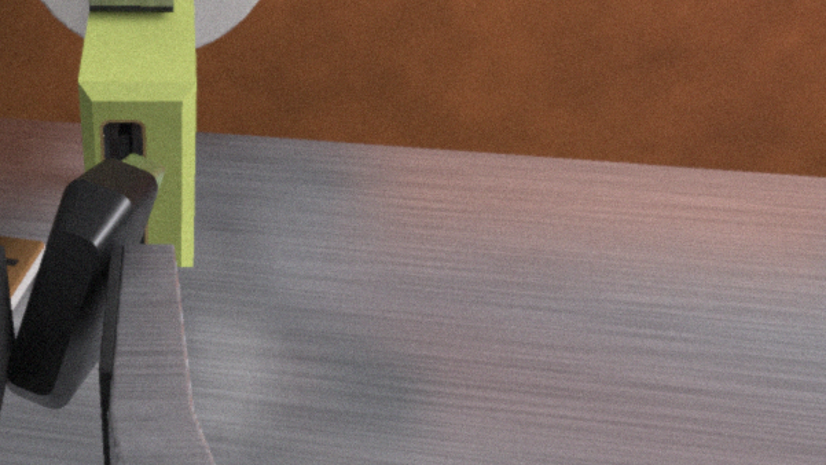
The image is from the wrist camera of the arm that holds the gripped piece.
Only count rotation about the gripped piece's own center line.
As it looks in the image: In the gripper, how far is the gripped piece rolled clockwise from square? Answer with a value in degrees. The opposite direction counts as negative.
19
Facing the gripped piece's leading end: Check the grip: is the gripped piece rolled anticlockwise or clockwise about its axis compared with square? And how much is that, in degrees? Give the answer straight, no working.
Anticlockwise, 19 degrees
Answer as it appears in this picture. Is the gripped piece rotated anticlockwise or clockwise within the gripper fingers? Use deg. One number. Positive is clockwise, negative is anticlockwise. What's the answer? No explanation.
19
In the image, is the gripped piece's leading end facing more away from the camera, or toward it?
Away
